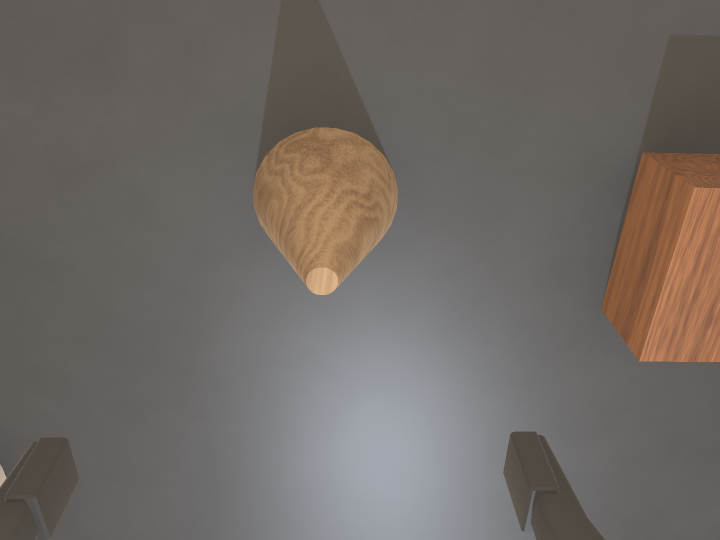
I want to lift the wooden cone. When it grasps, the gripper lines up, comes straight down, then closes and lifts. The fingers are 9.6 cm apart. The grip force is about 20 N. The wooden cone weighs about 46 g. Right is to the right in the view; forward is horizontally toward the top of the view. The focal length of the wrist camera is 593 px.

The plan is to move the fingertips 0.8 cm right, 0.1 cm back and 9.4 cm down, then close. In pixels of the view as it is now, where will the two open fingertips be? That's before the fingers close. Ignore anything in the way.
(199, 262) and (464, 262)

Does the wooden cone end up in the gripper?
Yes
